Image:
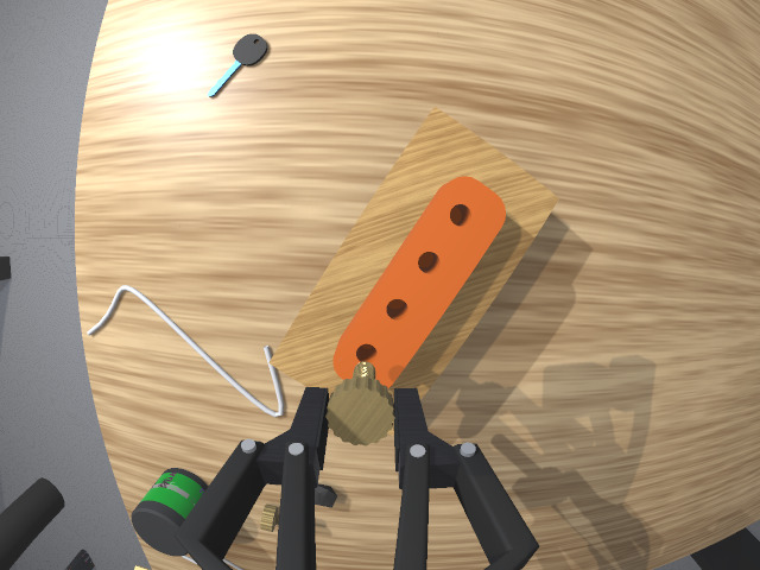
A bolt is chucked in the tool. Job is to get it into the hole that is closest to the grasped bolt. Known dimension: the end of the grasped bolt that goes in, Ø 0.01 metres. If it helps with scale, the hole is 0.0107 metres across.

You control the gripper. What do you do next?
It's lined up and straight, so guide it straight in.
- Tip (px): [364, 371]
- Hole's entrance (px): [366, 353]
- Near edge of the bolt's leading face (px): [365, 361]
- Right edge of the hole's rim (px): [377, 354]
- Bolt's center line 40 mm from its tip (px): [360, 414]
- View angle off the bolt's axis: 23°
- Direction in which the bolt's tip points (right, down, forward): [0.00, -0.17, 0.99]
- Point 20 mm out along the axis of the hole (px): [365, 369]
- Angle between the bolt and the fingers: 16°
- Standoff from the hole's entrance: 22.5 mm
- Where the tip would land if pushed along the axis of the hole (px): [366, 353]
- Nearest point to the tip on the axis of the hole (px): [365, 371]
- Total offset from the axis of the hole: 0.1 mm
